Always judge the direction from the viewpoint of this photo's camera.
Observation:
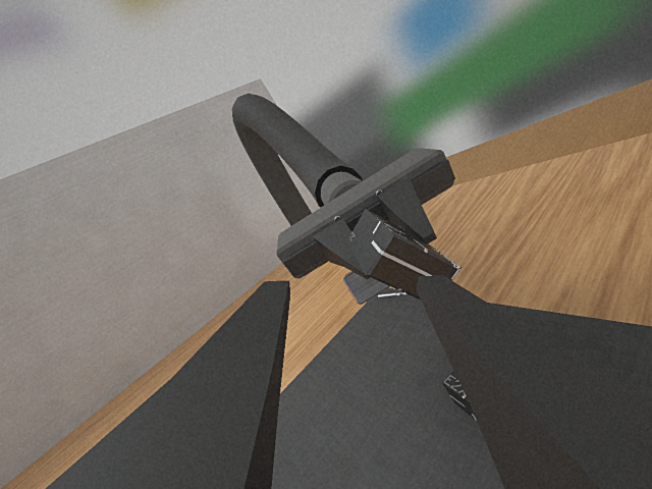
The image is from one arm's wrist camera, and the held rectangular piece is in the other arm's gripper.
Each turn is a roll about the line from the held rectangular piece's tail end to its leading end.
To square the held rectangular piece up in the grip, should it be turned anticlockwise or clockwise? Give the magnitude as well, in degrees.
30.8° clockwise
